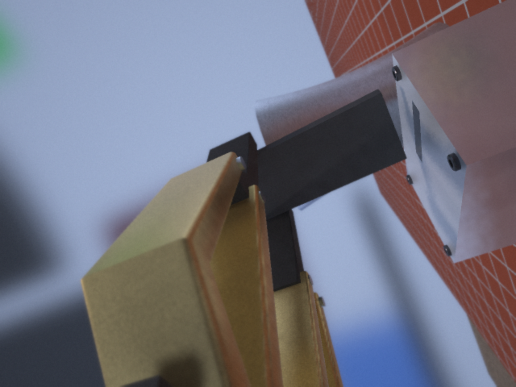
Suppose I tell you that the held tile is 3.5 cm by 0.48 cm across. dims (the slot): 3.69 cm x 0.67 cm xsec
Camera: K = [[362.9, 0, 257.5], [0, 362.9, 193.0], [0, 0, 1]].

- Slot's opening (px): (417, 134)
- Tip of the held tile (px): (393, 125)
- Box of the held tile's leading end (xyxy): [378, 88, 407, 158]
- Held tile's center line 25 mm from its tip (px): (339, 150)
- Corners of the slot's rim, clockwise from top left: (411, 99), (419, 111), (422, 163), (416, 152)
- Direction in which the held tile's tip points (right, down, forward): [0.87, -0.40, -0.29]
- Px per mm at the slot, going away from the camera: 0.5
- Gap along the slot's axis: 6.9 mm
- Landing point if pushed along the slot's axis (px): (409, 118)
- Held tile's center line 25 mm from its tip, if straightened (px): (338, 148)
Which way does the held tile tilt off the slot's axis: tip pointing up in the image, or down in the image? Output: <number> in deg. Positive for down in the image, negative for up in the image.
-3
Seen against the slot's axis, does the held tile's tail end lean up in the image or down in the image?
Down
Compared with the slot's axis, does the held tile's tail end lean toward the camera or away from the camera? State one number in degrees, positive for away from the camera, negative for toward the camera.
4
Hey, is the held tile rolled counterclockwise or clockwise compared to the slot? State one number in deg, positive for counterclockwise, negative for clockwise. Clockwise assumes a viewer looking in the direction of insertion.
23
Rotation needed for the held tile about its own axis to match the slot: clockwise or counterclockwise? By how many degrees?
23° clockwise
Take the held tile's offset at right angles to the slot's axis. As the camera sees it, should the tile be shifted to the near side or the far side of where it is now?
the near side
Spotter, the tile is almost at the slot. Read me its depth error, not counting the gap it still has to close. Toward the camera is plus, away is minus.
-3.4 mm
